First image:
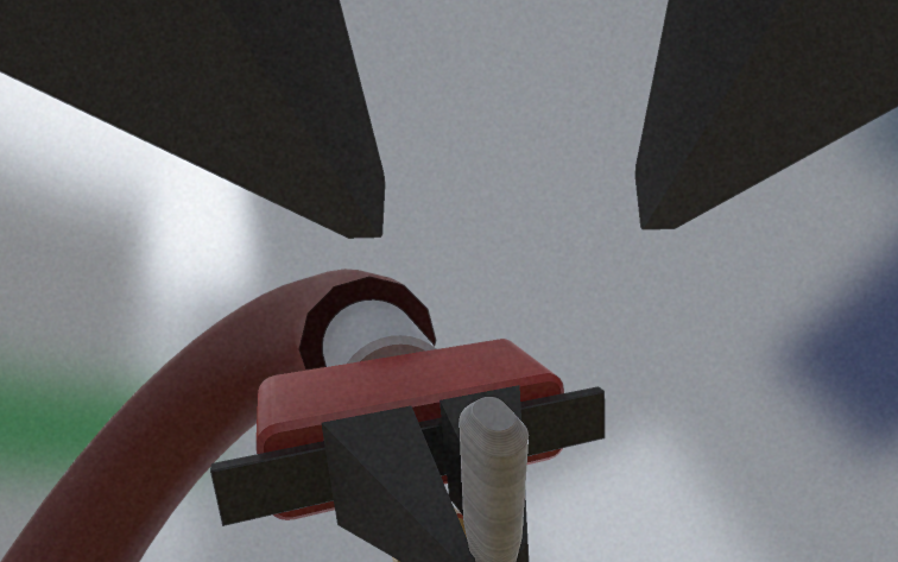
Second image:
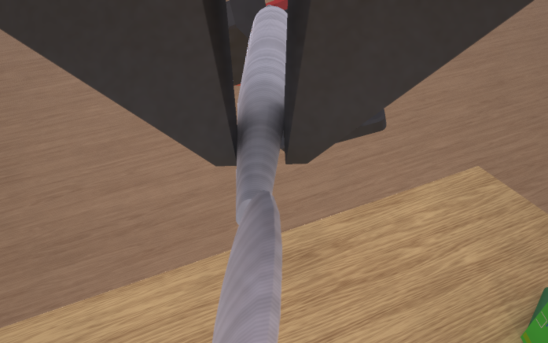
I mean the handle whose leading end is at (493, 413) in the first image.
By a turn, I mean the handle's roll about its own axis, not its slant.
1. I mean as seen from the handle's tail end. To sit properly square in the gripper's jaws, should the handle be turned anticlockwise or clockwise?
anticlockwise
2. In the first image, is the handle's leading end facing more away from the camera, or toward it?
toward
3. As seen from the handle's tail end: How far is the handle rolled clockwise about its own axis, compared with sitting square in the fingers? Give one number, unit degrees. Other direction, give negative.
17
